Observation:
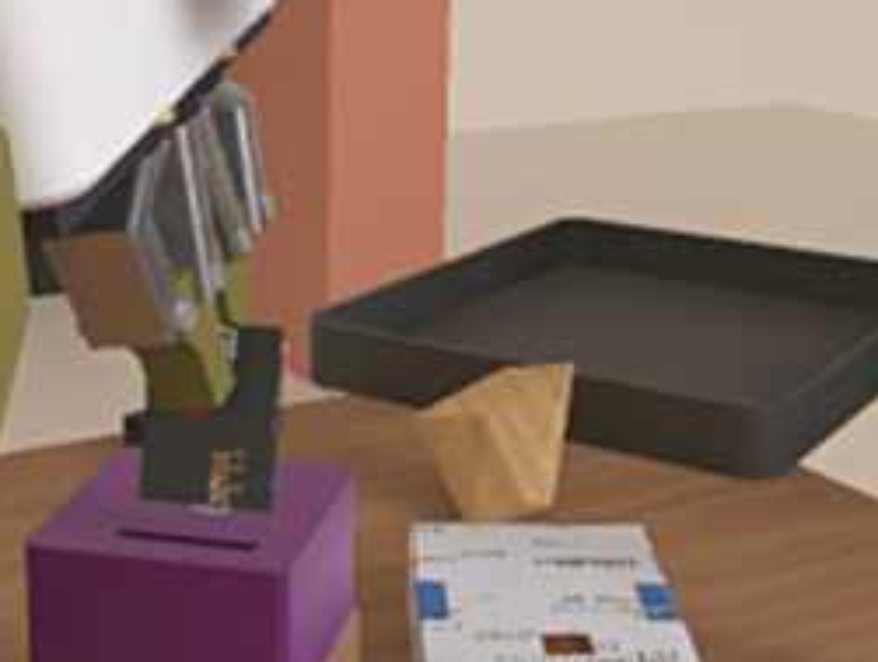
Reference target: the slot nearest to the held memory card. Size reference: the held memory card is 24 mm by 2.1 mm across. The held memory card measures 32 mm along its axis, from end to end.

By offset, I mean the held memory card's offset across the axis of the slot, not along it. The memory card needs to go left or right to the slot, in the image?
Left

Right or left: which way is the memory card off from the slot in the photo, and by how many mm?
Right, 3.6 mm

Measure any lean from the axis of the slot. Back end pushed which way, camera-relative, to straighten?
Toward the camera.

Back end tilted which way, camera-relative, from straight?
Away from the camera.

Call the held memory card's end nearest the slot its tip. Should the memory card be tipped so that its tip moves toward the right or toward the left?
Its tip should move toward the right.
